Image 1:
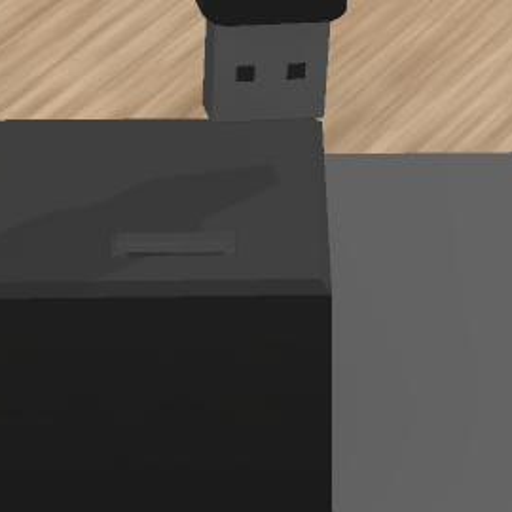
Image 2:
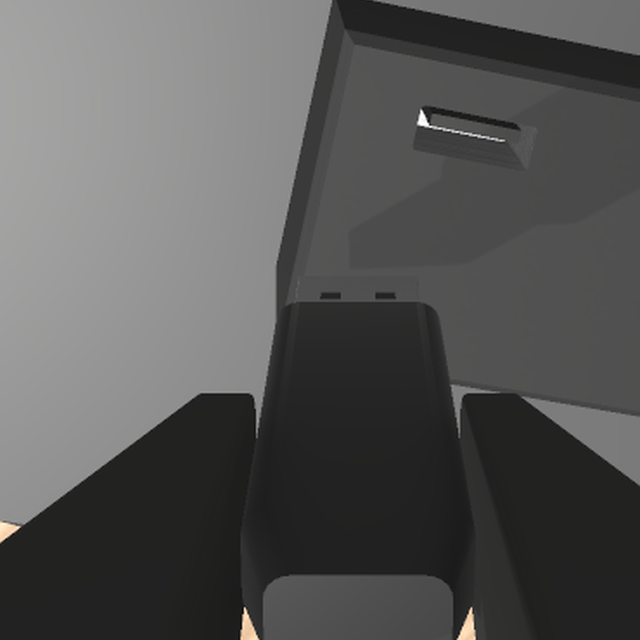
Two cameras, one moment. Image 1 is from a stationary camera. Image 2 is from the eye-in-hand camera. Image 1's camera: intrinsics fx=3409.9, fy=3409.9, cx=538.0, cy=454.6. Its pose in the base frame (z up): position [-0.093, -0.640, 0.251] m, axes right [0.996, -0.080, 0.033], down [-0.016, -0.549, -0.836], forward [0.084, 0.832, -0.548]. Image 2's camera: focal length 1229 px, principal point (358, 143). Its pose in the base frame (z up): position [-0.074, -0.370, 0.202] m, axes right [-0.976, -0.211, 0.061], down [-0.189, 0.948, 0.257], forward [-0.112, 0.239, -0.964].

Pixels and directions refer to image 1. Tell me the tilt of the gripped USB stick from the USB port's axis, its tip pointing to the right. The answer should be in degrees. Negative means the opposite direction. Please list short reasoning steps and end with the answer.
Tip at (263, 111)
10 mm back along its center line: (268, 24)
If it were straight, that would be at (262, 24)
The difference has a component of 6.1 px to the right
At about 9.87 px/mm, that's 6.1 / 9.87 = 0.6 mm
Its rear end leans asin(0.6 / 10) = 3° that way, so its tip points to the left
Answer: -3
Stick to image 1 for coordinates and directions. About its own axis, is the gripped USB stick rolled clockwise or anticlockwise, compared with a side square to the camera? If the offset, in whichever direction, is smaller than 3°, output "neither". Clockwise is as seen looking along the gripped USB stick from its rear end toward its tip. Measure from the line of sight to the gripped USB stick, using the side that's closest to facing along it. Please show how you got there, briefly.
Across its tip, its midline runs from (206, 114) to (319, 108)
Square to the camera, that would run from (204, 108) to (321, 115)
So it's rolled about 14° anticlockwise
Answer: Anticlockwise
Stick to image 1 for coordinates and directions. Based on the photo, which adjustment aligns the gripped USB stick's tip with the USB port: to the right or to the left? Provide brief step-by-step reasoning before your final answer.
Tip at (263, 111), USB port at (175, 244)
Gap along the axis ≈ 5.8 mm
Pushed straight in, it lands at (263, 161)
Its miss has a component of 90.3 px to the right
Scale that way ≈ 9.85 px/mm
Offset = 90.3 / 9.85 = 9.2 mm
Answer: Left
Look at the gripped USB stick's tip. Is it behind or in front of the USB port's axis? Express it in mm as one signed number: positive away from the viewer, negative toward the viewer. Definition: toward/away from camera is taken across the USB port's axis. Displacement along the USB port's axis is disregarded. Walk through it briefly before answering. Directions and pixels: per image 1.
Image 1: tip at (263, 111), USB port at (175, 244)
Image 2: tip at (358, 295), USB port at (475, 138)
Let g be the gap along the axis, d the offset away from image 1's camera, and s the offset to the right in image 1
s ≈ 9.2 mm
In image 1 it looks 13.4 mm out along the axis: 0.87 g + 0.5 d - 0.01 s = 13.4
In image 2 it looks -18.3 mm across the axis (right is positive): -0.68 d - 0.73 s = -18.3
Solving: g = 5.7 mm, d = 17.0 mm
Answer: 17.0
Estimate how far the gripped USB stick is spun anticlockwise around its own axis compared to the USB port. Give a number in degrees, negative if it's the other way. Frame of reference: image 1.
12
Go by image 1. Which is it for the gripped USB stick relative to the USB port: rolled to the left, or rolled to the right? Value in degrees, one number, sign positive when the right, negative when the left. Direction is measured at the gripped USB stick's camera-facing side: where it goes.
12
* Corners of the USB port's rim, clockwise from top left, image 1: (113, 232), (237, 231), (237, 255), (112, 256)
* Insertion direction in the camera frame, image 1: [-0.03, 0.84, 0.55]
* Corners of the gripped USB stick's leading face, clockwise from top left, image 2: (298, 274), (417, 274), (417, 316), (298, 316)
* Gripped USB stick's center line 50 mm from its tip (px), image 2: (358, 593)
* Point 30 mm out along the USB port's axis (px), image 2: (532, 234)
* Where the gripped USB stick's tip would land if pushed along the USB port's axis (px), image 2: (354, 275)
